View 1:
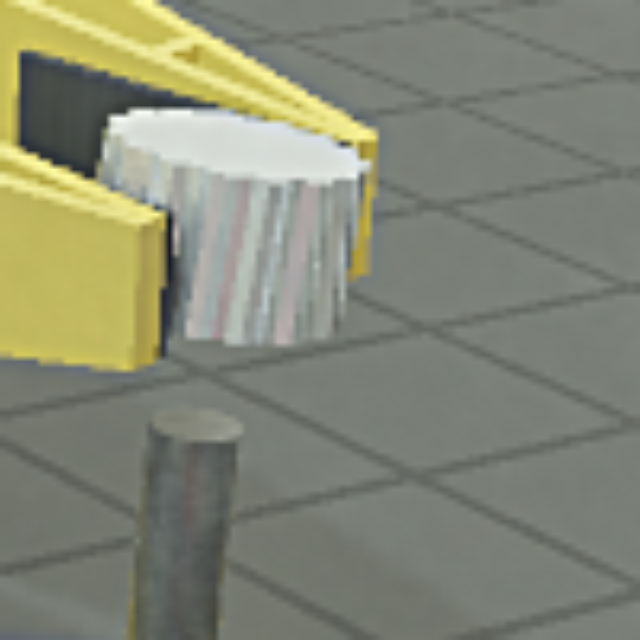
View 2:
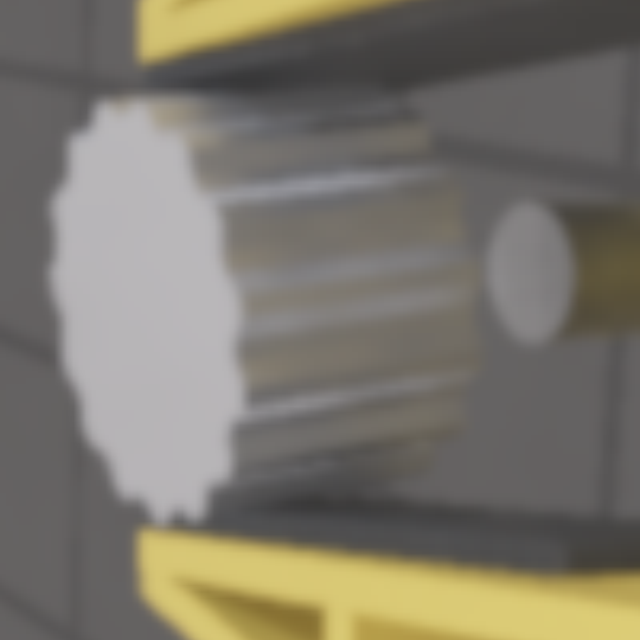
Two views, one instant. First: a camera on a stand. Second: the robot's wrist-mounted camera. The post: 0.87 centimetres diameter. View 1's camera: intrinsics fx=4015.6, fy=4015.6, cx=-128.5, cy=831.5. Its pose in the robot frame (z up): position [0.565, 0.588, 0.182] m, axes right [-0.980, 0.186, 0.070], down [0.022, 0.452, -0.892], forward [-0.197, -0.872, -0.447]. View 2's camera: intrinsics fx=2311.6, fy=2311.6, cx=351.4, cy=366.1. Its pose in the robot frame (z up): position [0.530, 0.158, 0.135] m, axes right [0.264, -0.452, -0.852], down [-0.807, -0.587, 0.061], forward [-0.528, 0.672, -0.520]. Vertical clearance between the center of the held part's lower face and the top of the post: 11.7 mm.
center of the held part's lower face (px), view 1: (208, 304)
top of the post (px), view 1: (195, 424)
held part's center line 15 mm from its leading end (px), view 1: (237, 144)
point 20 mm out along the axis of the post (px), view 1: (218, 217)
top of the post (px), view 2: (529, 273)
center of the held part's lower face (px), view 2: (369, 280)
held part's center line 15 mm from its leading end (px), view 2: (141, 314)
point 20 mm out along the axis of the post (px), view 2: (246, 286)
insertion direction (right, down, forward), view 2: [0.85, -0.06, 0.52]
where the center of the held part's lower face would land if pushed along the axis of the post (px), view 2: (529, 272)
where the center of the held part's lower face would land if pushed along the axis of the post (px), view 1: (195, 424)
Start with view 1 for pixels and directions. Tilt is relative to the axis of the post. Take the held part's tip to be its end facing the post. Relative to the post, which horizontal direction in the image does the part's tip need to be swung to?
Right
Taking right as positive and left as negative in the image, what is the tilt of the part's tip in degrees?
-3.8°
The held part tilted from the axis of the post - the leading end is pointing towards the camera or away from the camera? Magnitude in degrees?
towards, 3.2°
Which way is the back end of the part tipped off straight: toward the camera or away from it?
The back end is tipped away from the camera.
